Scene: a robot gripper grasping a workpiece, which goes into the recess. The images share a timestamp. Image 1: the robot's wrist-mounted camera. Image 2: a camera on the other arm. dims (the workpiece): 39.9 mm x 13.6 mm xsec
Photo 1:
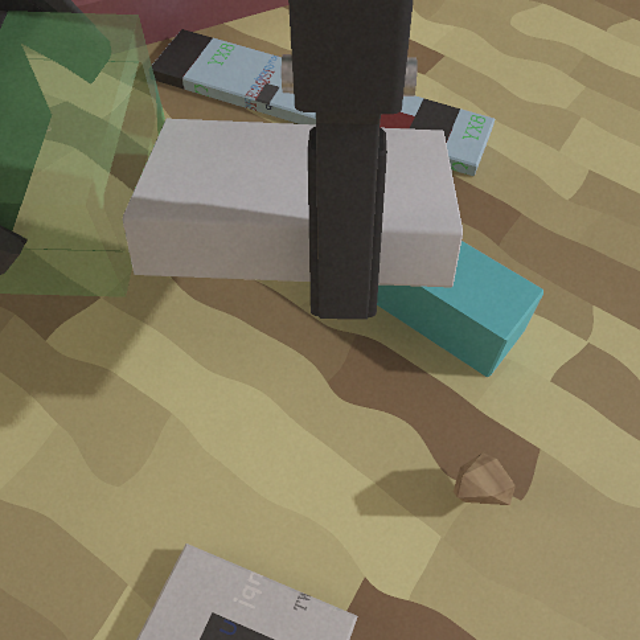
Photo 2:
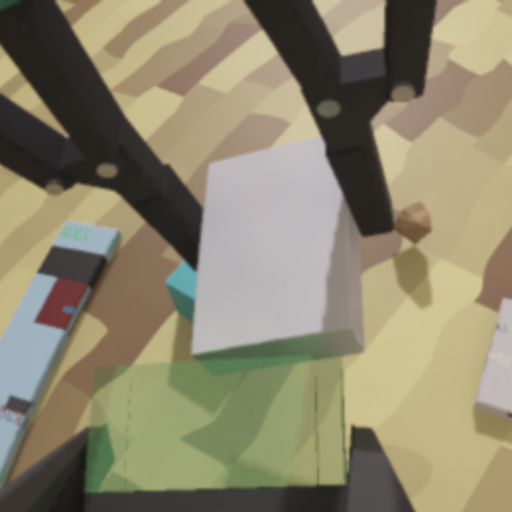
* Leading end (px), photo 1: x=151, y=191
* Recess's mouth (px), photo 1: x=132, y=154
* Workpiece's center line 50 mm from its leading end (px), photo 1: x=392, y=201
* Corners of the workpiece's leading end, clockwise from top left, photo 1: x=166, y=116, x=174, y=171, x=134, y=277, x=121, y=217
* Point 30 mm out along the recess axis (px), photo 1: x=269, y=158
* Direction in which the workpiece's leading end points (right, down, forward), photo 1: [-1.00, -0.04, -0.02]
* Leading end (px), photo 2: x=277, y=353
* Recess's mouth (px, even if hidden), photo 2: x=225, y=385
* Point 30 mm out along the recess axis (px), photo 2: x=229, y=278
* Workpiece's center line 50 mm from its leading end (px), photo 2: x=280, y=192
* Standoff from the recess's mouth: 7 mm
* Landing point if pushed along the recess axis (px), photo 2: x=277, y=379
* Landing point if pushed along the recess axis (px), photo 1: x=118, y=190

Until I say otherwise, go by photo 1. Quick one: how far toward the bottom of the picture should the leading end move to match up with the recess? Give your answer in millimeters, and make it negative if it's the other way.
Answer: -8

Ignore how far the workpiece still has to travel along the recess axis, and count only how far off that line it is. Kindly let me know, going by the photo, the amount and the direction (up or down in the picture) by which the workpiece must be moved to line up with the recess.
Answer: Up, 8 mm

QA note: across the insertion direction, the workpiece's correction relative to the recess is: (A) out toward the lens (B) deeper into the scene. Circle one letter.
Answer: B

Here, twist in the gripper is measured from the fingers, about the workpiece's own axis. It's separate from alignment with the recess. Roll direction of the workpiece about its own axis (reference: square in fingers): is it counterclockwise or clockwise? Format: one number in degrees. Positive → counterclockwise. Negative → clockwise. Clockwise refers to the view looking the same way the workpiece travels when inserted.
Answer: 0

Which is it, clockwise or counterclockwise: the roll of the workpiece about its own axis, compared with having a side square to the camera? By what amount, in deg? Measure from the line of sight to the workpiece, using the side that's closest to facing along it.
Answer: Counterclockwise, 32 deg

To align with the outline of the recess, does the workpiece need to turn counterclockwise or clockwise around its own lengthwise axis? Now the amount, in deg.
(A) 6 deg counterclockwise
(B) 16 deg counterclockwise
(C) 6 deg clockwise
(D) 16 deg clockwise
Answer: B

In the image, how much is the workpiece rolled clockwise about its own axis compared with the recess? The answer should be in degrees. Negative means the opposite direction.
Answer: 16

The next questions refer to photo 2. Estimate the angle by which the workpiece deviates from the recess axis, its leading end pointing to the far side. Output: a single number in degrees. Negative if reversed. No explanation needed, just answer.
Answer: -1
